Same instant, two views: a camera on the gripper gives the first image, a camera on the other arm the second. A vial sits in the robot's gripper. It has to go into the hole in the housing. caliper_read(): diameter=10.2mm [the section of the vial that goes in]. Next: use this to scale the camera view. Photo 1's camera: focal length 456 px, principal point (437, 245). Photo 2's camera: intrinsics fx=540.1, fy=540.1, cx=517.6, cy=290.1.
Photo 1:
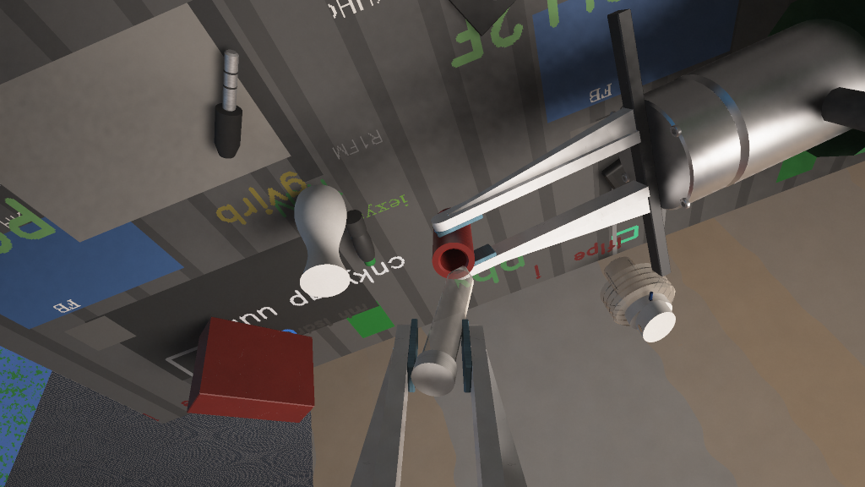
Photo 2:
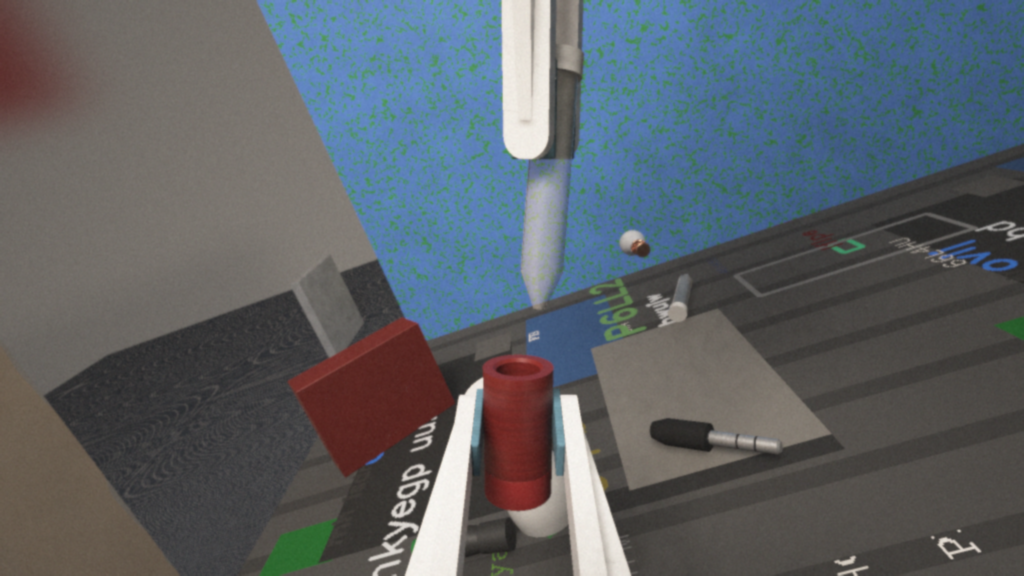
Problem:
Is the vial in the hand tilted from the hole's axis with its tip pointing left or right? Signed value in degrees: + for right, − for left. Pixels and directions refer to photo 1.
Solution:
+10
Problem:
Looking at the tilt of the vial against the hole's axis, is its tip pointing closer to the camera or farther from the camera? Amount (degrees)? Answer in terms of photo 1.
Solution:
Farther, 1°
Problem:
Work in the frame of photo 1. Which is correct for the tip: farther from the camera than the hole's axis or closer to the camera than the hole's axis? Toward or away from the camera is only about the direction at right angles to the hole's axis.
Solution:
Closer
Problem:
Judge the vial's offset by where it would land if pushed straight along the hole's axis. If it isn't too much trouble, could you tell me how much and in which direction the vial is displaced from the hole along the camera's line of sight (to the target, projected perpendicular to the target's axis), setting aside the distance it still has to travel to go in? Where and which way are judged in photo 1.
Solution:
6.4 mm toward the camera
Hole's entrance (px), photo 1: (453, 261)
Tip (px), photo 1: (463, 268)
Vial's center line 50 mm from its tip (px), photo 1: (439, 354)
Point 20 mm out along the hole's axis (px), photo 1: (454, 287)
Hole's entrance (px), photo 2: (518, 366)
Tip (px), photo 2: (538, 309)
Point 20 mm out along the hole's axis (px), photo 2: (518, 291)
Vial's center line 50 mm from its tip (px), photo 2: (554, 98)
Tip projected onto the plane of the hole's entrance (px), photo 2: (538, 374)
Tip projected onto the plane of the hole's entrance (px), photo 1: (461, 247)
